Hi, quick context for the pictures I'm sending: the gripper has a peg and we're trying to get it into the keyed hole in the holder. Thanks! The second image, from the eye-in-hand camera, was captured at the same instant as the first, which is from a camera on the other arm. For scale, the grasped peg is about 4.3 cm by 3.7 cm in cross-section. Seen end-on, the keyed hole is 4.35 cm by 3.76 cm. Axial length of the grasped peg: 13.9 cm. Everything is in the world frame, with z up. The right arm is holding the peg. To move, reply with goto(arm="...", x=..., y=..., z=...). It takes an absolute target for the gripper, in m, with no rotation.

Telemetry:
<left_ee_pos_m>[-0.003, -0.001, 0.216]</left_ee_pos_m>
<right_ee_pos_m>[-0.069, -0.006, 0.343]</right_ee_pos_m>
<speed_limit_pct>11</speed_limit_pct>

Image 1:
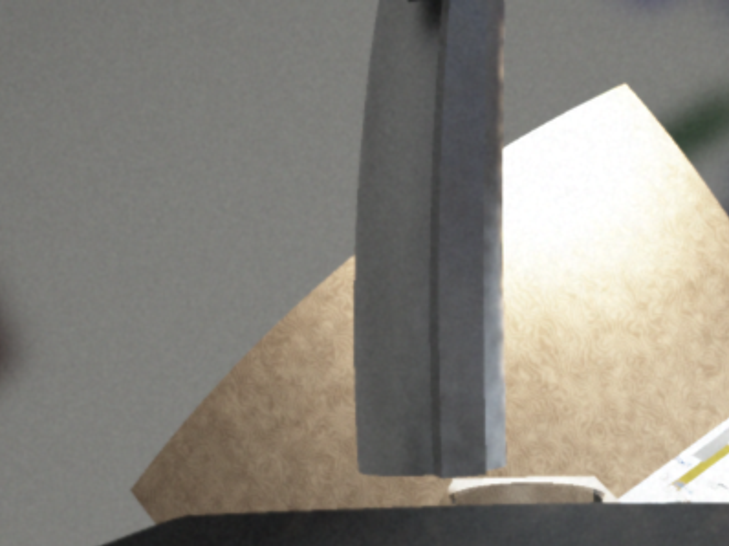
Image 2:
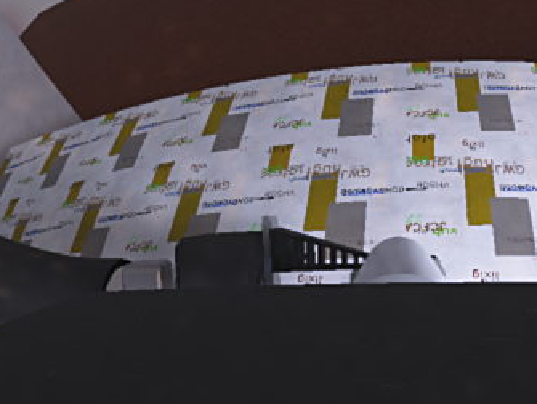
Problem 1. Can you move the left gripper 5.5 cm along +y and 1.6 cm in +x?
goto(arm="left", x=0.013, y=0.054, z=0.216)
